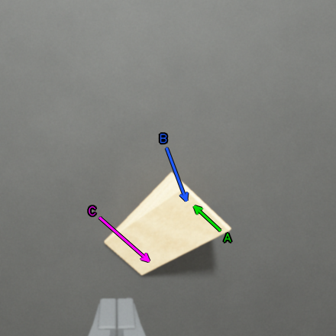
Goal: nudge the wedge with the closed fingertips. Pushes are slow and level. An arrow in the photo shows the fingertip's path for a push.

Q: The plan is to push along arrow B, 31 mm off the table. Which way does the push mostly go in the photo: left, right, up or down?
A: down

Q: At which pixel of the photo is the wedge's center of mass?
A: (169, 220)

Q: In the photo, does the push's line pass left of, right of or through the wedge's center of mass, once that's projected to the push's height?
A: Right of it

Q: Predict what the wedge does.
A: It slides, and turns clockwise by about 15° (seen from above).
